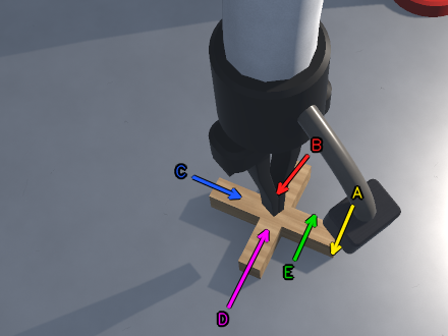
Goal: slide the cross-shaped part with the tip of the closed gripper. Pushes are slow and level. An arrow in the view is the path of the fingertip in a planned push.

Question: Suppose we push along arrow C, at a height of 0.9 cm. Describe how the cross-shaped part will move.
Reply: It slides along with almost no turn.
